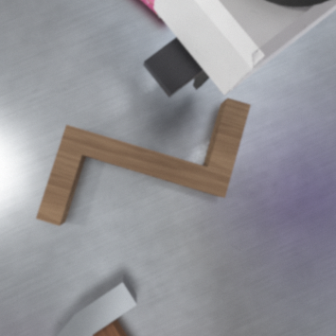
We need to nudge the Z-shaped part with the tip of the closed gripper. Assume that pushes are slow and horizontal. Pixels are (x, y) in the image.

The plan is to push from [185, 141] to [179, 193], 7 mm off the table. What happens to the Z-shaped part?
It slides, and turns clockwise by about 20° (seen from above).
